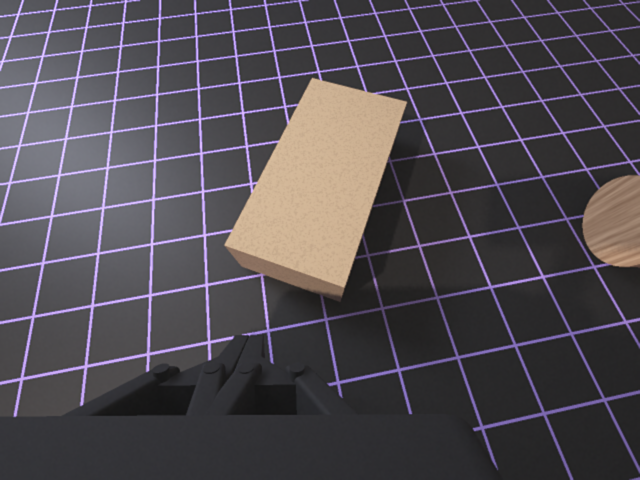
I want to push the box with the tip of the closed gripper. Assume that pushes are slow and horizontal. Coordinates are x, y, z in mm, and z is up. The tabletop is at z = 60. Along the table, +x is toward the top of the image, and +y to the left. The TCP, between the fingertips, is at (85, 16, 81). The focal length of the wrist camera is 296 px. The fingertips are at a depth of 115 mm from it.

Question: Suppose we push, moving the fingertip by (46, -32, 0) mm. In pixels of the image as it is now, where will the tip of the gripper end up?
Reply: (331, 250)

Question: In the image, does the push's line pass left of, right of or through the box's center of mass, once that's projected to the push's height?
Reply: Right of it

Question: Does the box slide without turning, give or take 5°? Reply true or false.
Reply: false

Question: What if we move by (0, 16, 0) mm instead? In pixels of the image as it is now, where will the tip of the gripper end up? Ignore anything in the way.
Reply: (208, 361)
